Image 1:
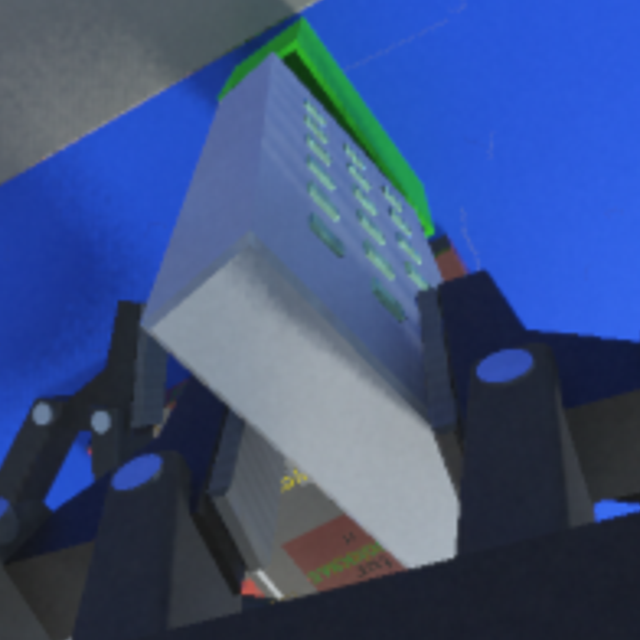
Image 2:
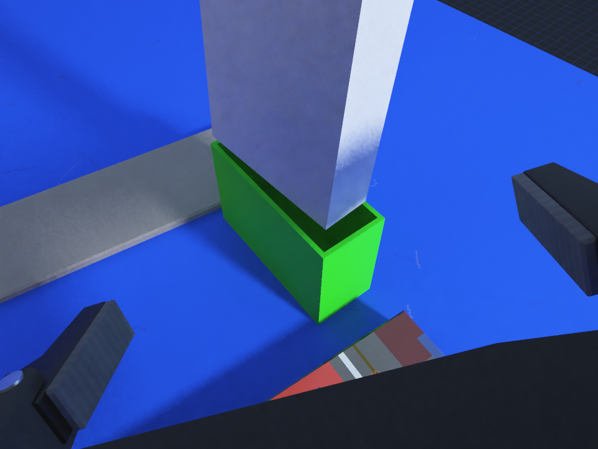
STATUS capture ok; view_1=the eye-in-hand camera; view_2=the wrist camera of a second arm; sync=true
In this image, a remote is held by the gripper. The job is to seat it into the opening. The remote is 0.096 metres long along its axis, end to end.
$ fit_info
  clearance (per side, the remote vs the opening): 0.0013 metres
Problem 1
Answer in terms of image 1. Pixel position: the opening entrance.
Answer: (329, 167)
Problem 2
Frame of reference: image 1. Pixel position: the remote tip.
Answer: (320, 156)
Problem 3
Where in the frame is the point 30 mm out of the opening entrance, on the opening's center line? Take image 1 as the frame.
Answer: (326, 221)
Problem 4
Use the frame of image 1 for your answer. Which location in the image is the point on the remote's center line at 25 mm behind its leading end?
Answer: (325, 196)
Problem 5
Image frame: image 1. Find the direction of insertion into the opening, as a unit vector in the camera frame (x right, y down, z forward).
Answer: [0.01, -0.41, 0.91]
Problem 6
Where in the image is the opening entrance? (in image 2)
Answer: (292, 178)
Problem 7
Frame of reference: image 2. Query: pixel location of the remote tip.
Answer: (285, 169)
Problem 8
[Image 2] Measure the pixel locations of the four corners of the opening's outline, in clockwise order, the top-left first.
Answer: (216, 143), (266, 119), (377, 217), (324, 252)
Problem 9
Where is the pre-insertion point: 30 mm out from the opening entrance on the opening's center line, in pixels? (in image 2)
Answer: (291, 73)
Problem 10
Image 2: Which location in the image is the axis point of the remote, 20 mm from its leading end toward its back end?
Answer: (288, 102)
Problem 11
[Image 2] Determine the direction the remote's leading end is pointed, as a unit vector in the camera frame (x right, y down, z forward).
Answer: [-0.06, 0.64, 0.77]
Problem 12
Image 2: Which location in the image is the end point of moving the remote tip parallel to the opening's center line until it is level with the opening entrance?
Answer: (285, 171)
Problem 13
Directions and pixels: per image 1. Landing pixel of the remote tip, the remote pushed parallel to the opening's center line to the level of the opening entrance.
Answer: (320, 155)
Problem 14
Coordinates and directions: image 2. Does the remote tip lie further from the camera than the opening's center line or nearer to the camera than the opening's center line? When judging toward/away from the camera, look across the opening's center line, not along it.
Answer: Further
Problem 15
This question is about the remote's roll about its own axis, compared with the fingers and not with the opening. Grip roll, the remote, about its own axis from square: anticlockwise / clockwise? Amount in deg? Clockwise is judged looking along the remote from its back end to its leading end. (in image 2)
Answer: 21 deg anticlockwise
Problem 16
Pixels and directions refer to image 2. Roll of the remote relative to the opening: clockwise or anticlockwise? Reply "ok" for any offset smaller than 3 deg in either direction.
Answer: Anticlockwise
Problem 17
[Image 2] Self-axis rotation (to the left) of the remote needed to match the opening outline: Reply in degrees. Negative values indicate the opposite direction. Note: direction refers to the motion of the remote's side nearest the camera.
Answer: +5
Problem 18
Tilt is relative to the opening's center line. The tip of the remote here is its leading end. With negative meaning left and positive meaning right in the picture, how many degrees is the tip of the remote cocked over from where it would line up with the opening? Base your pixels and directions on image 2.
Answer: -3°
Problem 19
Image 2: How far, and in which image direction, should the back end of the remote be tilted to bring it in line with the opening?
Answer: 3° to the left
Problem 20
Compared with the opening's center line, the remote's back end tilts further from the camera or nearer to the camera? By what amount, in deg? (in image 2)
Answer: 1 deg further
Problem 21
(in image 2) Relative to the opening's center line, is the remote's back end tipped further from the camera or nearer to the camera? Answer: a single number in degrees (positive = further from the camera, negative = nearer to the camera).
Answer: +1
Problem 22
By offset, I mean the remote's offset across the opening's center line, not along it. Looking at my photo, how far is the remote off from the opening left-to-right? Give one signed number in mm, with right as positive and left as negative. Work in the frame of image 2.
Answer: -2 mm
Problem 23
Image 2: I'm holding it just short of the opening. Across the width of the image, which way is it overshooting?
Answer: To the left.
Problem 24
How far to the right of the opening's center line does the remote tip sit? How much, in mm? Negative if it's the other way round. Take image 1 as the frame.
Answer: -2
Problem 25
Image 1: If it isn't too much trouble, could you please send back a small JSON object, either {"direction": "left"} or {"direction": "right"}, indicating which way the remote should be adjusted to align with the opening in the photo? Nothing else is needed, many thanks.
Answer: {"direction": "right"}
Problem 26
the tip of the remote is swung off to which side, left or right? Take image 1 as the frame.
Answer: left
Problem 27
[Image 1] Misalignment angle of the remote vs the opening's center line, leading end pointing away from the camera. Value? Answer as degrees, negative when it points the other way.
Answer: +1
